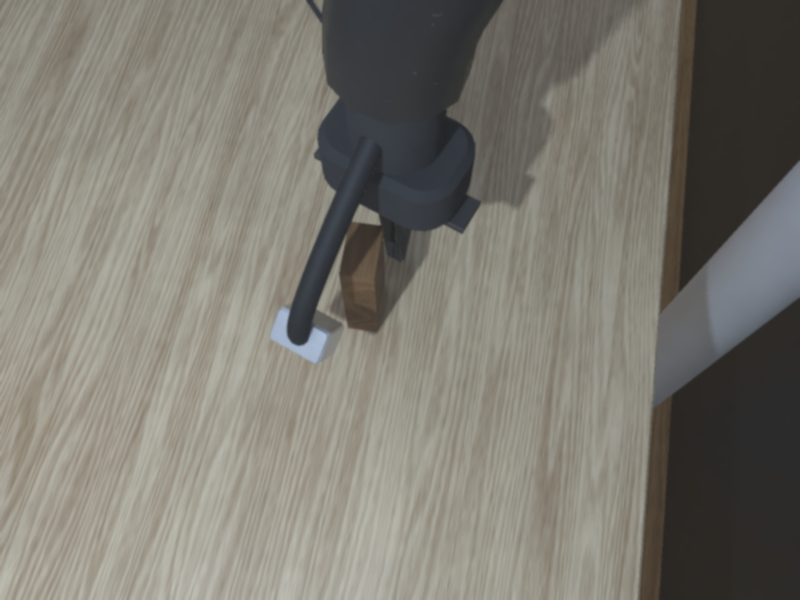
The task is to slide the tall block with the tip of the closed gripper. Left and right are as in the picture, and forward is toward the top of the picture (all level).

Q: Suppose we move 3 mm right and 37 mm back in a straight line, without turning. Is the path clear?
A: No
